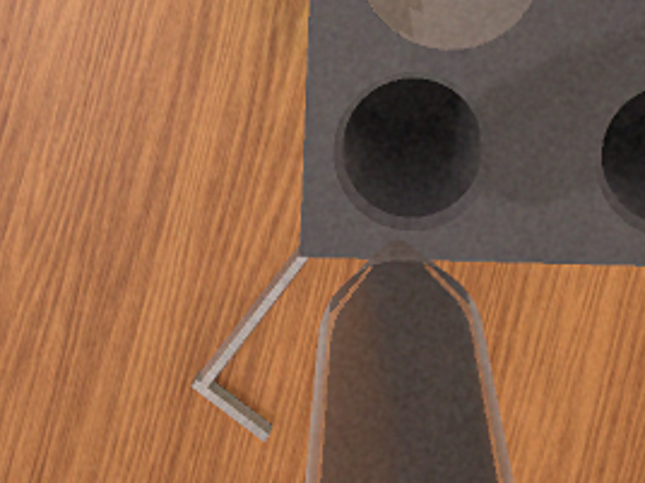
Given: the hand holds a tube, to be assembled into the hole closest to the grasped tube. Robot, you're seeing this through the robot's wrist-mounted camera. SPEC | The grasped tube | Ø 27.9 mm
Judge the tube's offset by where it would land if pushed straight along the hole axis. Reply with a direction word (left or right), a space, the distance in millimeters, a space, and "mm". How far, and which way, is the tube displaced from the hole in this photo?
left 5.1 mm
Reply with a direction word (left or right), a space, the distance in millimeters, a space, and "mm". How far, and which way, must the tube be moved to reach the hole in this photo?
right 5.1 mm
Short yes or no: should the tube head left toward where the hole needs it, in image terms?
No
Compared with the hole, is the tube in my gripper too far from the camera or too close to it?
It's too far from the camera.
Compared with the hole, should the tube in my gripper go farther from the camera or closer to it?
It should go closer to the camera.
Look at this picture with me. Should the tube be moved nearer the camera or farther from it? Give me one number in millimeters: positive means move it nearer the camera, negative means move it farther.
+9.0 mm
